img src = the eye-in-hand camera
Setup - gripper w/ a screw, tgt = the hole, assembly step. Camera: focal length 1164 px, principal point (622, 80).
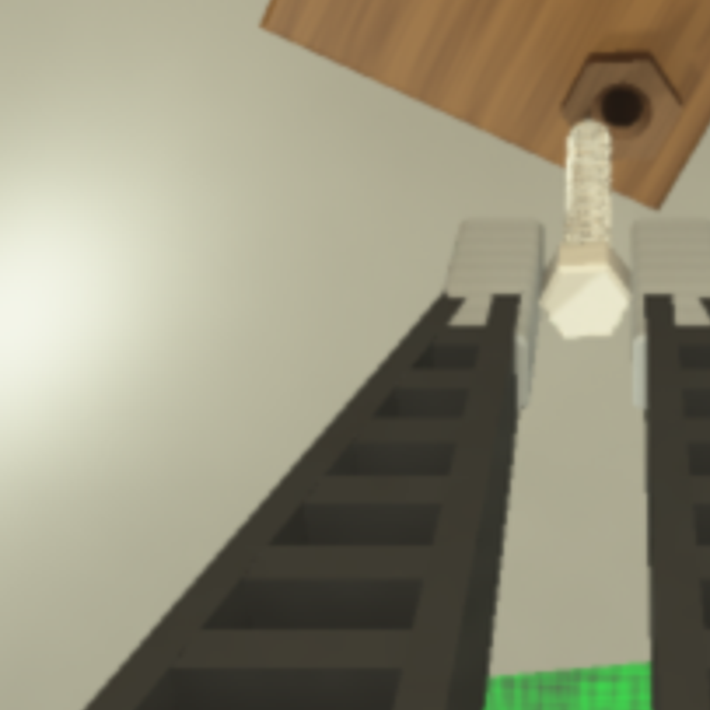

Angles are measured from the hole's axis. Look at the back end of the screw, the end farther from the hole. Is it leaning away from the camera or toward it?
Away
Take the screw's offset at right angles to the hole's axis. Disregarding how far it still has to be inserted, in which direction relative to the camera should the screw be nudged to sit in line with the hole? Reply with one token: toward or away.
toward
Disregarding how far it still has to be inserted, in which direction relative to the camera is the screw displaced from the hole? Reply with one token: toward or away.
away
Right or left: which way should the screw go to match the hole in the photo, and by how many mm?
Right, 4.5 mm
